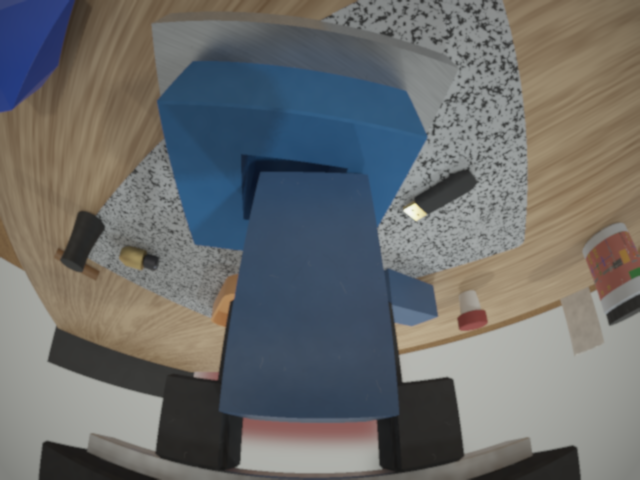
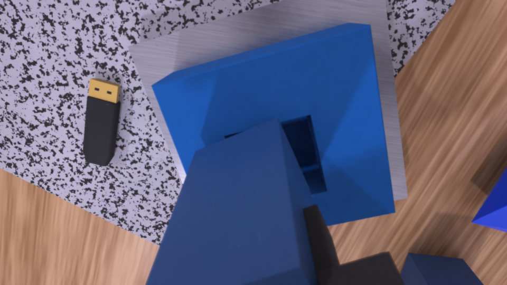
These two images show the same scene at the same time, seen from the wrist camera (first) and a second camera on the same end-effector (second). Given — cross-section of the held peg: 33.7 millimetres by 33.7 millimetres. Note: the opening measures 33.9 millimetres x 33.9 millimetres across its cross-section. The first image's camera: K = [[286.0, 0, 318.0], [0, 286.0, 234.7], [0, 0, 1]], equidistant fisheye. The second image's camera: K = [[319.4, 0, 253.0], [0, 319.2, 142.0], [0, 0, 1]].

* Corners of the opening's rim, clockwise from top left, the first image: (240, 154), (348, 168), (326, 229), (243, 219)
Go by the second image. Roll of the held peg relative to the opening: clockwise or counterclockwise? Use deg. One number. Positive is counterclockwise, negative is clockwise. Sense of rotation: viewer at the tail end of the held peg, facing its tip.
9
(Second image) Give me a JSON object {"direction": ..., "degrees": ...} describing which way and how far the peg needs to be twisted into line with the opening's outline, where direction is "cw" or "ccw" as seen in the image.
{"direction": "cw", "degrees": 9}
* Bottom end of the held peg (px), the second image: (254, 170)
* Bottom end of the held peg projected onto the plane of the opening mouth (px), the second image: (254, 166)
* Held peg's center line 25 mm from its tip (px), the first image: (311, 270)
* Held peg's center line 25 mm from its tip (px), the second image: (253, 211)
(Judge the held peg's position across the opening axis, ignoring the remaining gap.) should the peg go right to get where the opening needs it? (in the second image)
yes
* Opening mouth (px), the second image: (277, 164)
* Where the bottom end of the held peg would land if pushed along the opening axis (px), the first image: (313, 202)
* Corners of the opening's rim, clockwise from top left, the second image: (224, 136), (310, 114), (327, 191), (247, 208)
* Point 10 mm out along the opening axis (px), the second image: (278, 176)
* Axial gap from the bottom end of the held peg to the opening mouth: 3.7 mm
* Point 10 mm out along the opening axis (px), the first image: (286, 218)
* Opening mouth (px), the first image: (289, 196)
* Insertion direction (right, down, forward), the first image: [0.02, -0.82, 0.57]
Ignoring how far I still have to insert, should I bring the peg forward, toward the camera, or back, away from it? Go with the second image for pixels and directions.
I should bring it forward.
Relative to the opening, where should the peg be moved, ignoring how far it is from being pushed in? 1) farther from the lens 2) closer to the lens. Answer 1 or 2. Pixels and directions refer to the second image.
2
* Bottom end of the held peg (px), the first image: (313, 210)
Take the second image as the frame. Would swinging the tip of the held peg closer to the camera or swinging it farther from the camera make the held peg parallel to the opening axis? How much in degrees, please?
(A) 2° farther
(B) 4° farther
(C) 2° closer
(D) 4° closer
B
